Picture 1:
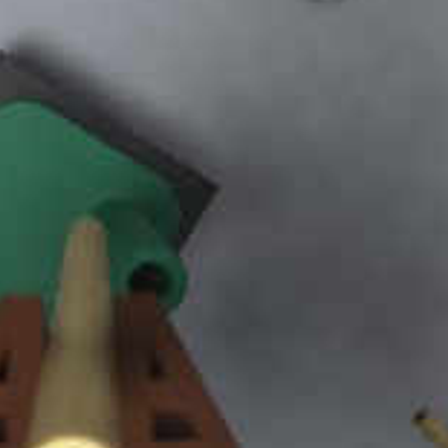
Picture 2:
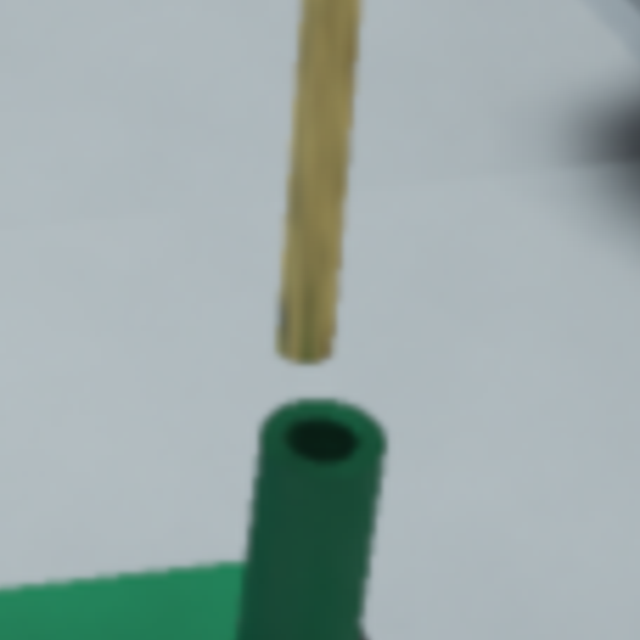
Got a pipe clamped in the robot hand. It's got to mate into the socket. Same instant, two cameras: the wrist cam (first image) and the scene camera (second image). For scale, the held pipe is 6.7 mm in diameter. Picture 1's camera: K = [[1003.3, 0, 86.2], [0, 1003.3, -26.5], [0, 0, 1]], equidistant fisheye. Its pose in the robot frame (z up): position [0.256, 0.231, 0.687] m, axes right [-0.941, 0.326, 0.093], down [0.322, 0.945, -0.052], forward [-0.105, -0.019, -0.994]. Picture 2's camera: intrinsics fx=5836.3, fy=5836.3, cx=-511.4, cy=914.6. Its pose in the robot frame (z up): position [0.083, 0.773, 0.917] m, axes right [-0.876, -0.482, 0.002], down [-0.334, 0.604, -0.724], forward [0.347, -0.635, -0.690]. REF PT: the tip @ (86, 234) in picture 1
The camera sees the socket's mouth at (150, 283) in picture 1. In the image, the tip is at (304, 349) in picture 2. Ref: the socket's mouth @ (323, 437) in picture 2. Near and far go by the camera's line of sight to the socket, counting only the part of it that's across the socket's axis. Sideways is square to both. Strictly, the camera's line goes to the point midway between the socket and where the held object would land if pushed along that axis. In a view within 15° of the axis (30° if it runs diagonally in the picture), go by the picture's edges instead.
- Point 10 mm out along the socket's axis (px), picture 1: (159, 298)
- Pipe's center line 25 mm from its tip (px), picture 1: (85, 257)
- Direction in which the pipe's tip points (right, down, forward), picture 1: [0.01, 0.12, 0.99]
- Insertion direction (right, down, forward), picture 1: [-0.09, 0.05, 0.99]
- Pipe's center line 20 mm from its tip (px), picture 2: (316, 194)
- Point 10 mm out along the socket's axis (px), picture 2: (332, 366)
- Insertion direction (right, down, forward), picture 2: [0.00, 0.72, 0.69]
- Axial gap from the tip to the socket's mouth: 0.5 mm
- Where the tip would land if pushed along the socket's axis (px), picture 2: (304, 352)
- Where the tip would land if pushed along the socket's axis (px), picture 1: (86, 234)

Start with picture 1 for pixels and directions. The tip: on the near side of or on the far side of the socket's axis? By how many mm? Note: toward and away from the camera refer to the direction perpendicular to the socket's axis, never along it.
14.1 mm to the near side

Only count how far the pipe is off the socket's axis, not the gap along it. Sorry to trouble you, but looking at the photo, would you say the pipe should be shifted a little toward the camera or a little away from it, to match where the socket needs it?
away

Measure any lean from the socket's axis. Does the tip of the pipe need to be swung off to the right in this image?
No.

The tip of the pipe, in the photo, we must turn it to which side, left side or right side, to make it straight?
left

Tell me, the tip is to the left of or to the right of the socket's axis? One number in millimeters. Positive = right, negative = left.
-5.7

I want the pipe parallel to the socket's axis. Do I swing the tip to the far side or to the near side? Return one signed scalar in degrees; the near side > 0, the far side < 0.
6.0

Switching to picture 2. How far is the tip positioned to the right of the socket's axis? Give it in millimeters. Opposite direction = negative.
-3.3
